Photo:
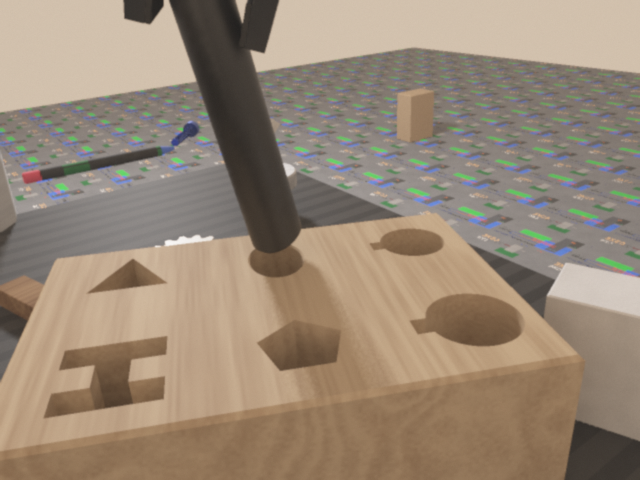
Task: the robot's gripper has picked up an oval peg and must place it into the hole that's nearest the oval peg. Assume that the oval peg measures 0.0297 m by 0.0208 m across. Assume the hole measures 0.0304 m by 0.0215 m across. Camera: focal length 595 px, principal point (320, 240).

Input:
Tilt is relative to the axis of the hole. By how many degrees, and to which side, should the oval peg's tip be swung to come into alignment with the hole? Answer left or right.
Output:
12 degrees, left
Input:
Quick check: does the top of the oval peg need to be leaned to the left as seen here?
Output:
No.
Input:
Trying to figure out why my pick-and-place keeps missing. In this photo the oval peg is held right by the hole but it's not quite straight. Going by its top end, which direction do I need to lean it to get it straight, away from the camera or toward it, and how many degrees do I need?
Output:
Away from the camera, 3°
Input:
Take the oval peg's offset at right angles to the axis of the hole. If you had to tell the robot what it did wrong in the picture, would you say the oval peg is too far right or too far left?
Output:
I'd say it's too far right.
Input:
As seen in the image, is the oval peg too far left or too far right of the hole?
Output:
Too far right
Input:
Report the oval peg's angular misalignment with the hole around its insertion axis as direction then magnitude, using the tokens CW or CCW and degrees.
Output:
CW 13
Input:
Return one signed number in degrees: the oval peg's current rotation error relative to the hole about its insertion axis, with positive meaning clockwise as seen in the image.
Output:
13
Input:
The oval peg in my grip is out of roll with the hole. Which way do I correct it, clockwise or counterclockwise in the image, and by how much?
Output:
Counterclockwise, by 13°.
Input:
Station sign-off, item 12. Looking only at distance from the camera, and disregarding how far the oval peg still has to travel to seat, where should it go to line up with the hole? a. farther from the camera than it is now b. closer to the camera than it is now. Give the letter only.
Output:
b
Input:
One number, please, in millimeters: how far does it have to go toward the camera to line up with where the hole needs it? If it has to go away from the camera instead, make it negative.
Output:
+4.2 mm
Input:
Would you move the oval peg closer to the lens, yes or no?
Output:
Yes
